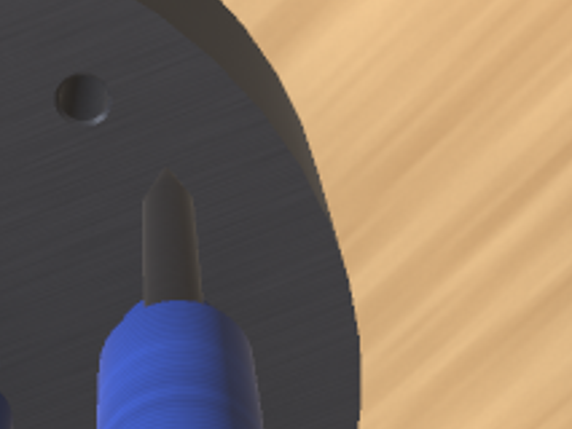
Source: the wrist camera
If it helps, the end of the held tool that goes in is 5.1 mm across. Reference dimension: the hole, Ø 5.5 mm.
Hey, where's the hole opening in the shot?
(83, 100)
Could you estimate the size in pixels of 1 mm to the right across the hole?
8.9
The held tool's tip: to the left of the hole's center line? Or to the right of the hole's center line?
Right
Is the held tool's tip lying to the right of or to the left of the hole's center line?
Right
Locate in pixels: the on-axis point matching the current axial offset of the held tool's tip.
(76, 149)
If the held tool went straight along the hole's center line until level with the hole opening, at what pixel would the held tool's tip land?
(164, 119)
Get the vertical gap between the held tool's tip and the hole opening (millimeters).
13 mm
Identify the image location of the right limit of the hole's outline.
(107, 101)
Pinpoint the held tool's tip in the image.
(166, 170)
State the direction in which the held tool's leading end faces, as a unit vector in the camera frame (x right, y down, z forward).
[-0.06, -0.31, 0.95]
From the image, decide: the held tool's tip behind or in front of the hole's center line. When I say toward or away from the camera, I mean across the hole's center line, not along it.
Behind
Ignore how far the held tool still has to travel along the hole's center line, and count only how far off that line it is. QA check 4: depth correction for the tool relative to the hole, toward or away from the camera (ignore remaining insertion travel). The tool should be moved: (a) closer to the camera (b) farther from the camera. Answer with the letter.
a
